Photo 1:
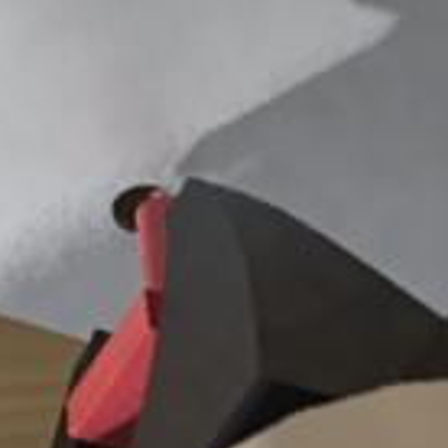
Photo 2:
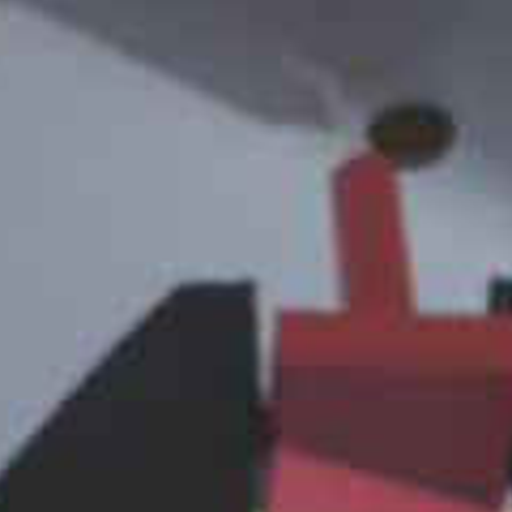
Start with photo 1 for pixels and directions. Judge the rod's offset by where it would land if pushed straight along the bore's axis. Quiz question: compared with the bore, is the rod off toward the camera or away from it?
Toward it

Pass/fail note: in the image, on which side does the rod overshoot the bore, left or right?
Right

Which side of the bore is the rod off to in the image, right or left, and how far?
Right, 2.1 mm
